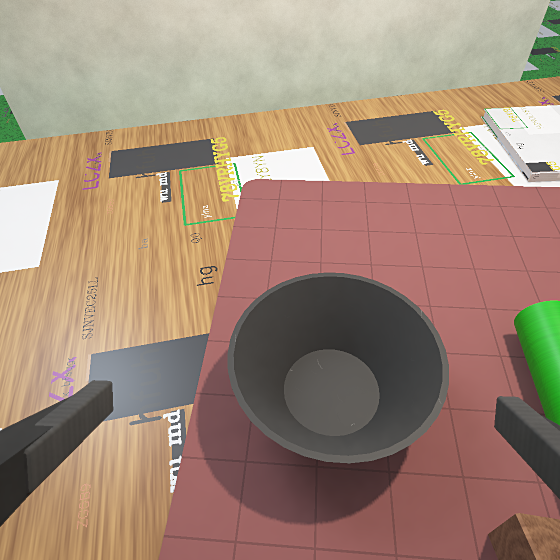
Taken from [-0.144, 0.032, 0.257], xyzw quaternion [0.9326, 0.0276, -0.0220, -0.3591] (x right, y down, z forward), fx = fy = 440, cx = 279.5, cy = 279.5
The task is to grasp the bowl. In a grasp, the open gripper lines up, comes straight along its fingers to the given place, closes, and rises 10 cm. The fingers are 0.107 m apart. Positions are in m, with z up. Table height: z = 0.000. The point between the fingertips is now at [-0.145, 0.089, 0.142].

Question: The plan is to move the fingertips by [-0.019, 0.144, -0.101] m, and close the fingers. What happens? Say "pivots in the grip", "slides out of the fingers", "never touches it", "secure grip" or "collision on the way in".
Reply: collision on the way in
